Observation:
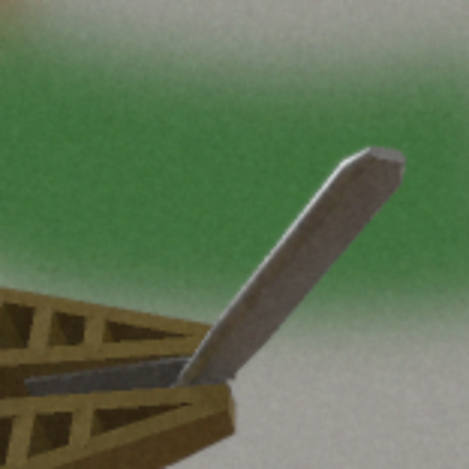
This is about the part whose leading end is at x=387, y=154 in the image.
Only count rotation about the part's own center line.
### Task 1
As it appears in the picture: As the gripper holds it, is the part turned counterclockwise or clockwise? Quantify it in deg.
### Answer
Counterclockwise, 19°
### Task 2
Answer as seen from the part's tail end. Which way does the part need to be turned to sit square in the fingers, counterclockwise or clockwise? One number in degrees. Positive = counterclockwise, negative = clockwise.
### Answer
19
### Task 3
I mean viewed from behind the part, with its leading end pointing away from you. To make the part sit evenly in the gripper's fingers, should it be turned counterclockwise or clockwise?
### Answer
Counterclockwise
